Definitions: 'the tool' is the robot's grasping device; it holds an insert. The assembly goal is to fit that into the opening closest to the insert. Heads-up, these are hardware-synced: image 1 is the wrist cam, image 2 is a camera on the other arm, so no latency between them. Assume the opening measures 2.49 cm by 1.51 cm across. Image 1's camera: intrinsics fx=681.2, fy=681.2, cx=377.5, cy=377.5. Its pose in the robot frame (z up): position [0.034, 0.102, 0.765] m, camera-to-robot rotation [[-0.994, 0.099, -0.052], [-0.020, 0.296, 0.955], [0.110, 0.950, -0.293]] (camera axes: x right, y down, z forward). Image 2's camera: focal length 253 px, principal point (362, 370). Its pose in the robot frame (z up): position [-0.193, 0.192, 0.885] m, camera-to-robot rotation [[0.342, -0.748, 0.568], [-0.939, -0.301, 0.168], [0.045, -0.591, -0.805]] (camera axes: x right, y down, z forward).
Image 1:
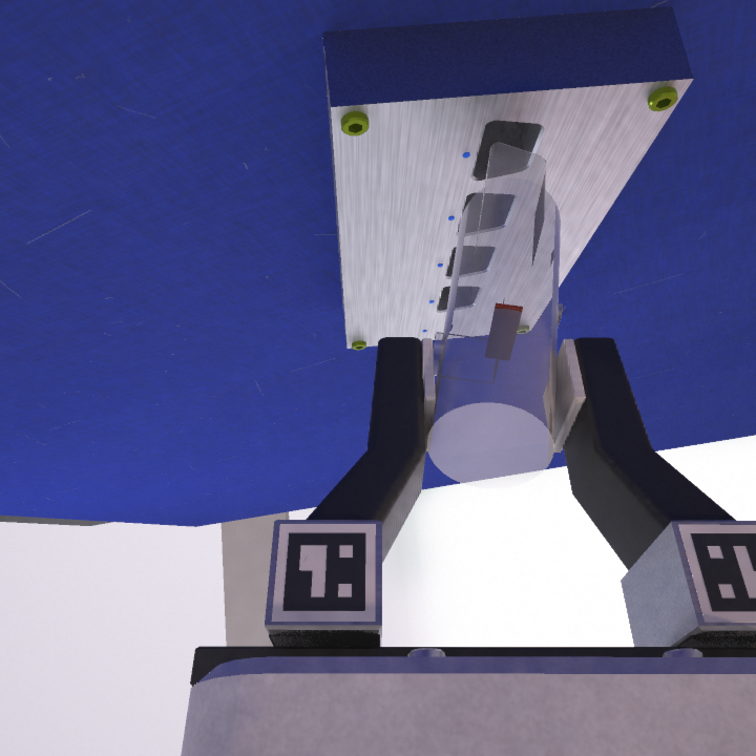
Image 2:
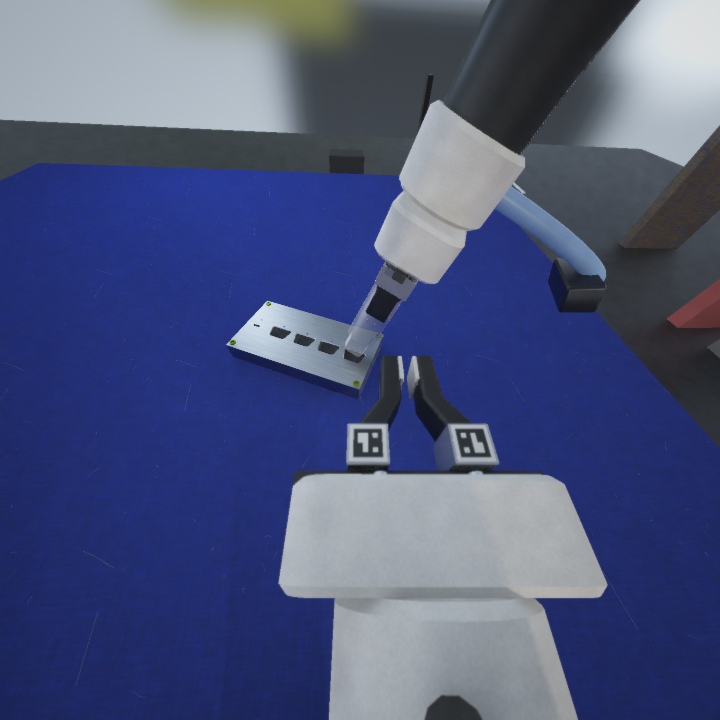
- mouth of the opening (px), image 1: (507, 150)
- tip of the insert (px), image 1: (513, 183)
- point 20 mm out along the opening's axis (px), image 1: (519, 216)
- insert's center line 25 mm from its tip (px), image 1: (507, 246)
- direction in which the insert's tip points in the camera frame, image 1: [0.17, -0.79, 0.59]
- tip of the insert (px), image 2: (353, 350)
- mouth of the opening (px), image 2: (353, 355)
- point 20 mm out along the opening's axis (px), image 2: (353, 344)
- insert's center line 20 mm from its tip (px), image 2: (361, 337)
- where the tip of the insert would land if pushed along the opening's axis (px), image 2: (353, 355)
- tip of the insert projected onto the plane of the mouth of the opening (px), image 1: (507, 151)

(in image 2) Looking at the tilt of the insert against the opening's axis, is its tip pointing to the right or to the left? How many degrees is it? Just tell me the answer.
24° left

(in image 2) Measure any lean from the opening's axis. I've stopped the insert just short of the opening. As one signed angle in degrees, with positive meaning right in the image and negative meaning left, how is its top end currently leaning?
24°

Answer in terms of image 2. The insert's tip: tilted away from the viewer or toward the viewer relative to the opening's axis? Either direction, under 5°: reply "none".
toward
